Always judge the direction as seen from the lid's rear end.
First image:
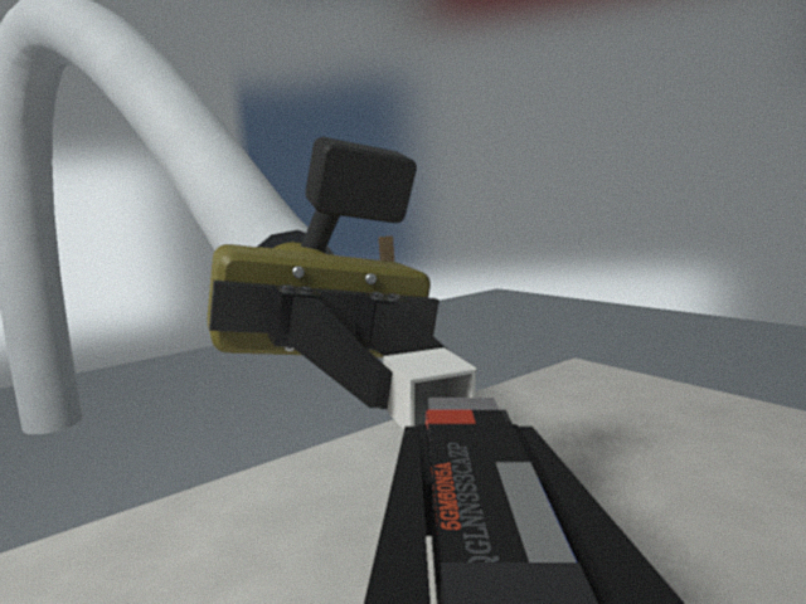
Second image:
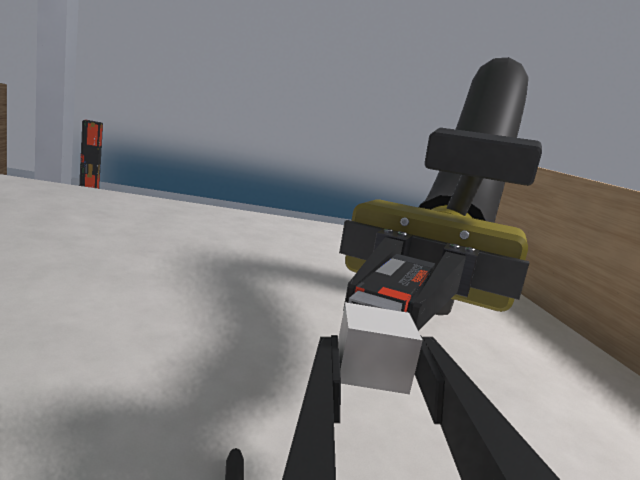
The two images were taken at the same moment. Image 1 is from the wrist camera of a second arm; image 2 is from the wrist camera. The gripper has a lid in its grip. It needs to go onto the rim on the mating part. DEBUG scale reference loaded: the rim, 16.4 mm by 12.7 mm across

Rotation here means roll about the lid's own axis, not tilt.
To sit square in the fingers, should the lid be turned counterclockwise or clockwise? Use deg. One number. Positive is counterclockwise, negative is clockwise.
+10
